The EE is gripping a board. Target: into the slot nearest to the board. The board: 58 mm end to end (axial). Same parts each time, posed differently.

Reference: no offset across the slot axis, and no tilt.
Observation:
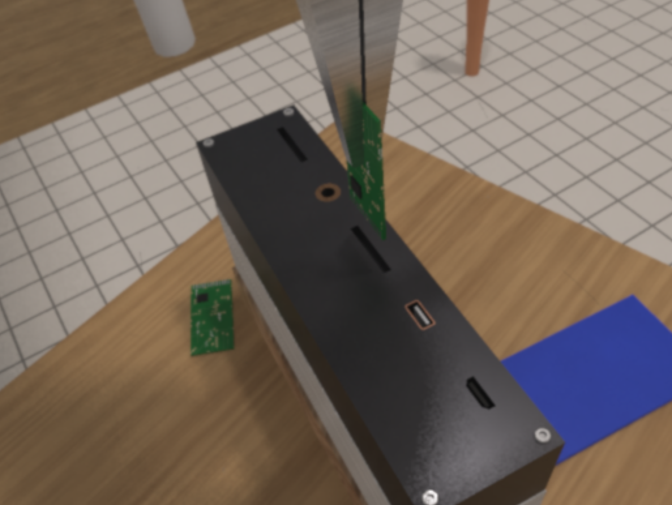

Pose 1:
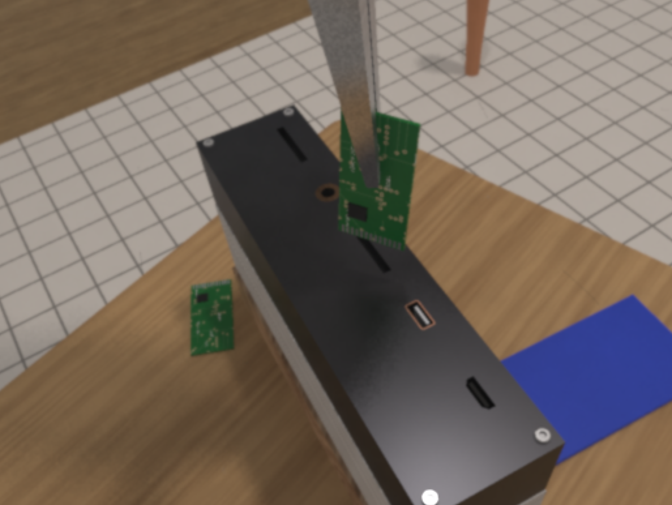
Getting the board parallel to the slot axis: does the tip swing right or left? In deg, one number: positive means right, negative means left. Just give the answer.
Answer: 6

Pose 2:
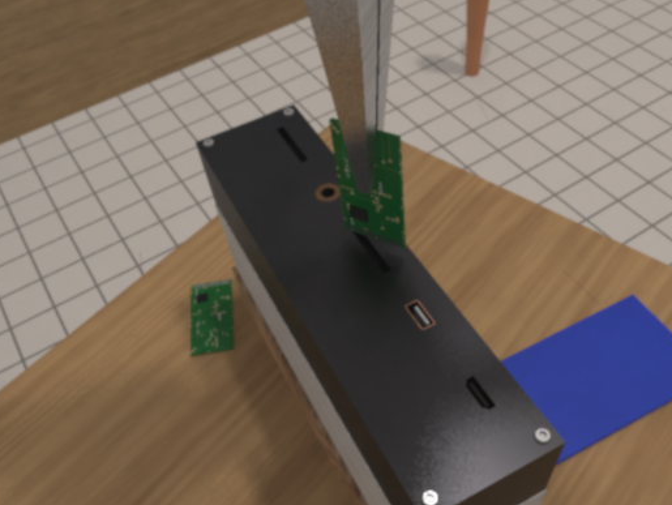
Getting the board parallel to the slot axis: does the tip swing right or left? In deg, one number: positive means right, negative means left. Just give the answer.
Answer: -1
